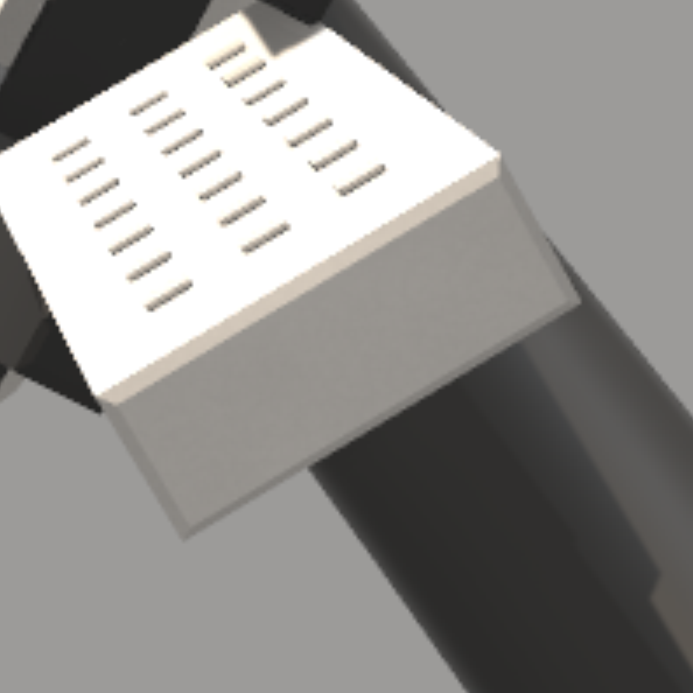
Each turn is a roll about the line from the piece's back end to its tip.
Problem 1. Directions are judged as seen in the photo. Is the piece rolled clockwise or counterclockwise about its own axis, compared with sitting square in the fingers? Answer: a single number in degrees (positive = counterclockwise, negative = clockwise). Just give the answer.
-31.8
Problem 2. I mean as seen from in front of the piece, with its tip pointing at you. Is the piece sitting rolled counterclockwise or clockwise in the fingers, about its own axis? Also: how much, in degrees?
31.8° clockwise
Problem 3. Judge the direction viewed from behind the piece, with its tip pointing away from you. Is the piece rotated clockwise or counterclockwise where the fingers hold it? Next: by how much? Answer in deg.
31.8° counterclockwise
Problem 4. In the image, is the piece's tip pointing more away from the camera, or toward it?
Toward
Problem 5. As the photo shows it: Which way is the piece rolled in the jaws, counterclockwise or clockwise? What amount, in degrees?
31.8° clockwise
